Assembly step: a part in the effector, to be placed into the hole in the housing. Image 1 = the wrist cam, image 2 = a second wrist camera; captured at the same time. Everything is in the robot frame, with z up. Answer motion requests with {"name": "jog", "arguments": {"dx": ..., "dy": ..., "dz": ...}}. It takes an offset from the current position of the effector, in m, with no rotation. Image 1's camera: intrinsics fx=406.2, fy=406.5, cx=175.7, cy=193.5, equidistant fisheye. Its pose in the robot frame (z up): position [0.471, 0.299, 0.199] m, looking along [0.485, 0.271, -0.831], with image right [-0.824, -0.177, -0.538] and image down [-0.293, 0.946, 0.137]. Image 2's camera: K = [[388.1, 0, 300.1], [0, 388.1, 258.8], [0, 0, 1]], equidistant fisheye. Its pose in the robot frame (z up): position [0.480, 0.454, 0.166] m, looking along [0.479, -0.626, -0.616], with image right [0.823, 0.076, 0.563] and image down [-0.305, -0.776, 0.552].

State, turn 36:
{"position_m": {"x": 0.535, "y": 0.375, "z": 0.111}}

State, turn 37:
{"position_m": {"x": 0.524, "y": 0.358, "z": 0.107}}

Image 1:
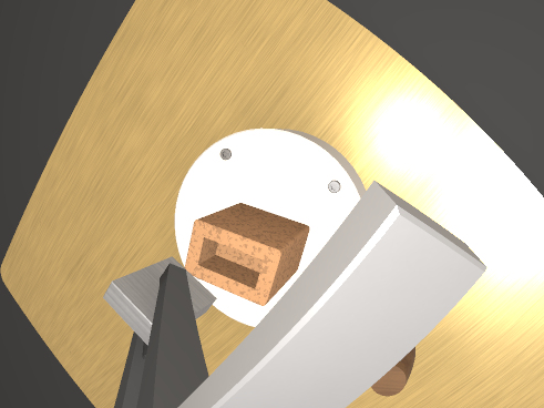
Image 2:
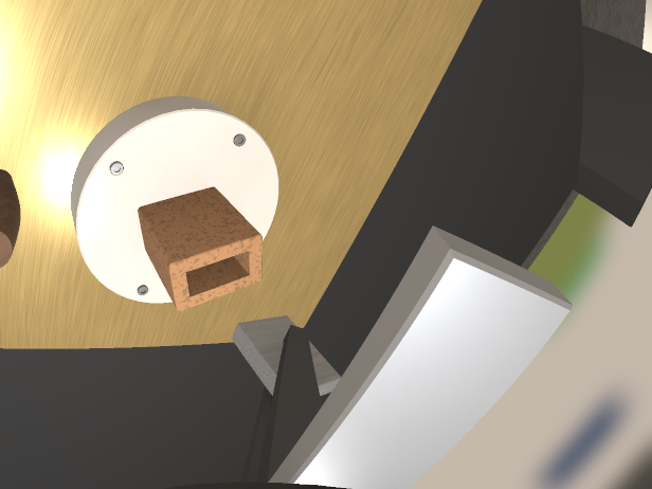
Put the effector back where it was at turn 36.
{"name": "jog", "arguments": {"dx": 0.011, "dy": 0.017, "dz": 0.004}}
